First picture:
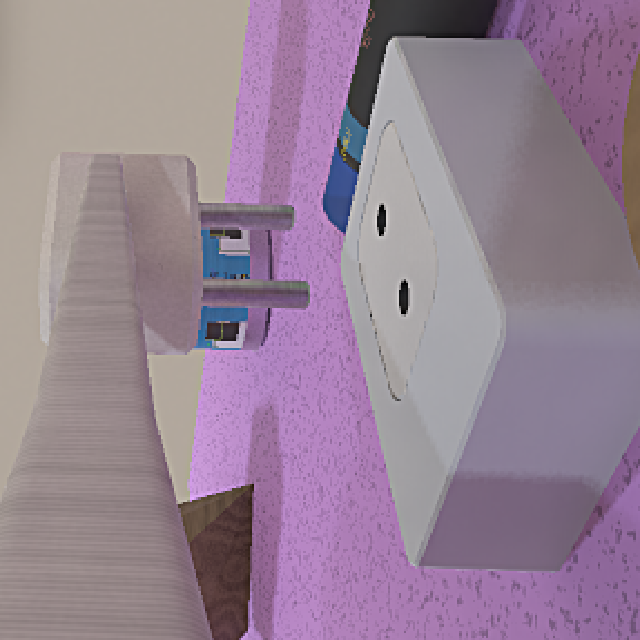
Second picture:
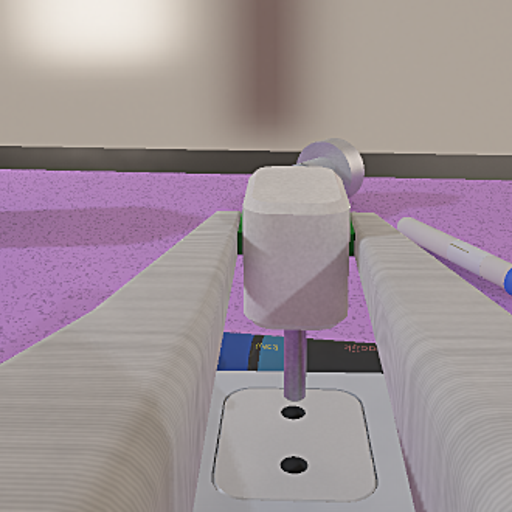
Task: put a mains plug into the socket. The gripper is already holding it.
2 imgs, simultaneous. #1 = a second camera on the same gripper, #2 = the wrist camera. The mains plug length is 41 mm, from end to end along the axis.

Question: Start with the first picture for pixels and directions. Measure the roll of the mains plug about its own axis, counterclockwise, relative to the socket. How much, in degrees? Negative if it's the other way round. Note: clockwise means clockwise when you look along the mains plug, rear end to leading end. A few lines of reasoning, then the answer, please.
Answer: Across its leading end, its midline runs from (298, 264) to (302, 244)
Matched to the socket, that would run from (298, 264) to (302, 244)
So it's rolled about 0°
=> 0
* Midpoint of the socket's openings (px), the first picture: (392, 257)
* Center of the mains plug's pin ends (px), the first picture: (300, 254)
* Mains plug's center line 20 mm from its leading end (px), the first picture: (177, 251)
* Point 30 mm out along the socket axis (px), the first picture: (206, 251)
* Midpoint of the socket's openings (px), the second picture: (293, 437)
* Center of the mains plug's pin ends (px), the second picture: (294, 373)
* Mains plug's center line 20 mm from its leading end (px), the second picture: (294, 283)
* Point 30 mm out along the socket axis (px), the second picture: (294, 305)
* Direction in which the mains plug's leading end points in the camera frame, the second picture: [0.00, 0.98, 0.17]
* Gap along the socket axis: 14.8 mm
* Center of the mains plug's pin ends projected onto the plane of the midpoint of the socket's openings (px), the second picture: (293, 437)
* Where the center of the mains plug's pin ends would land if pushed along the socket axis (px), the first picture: (392, 257)
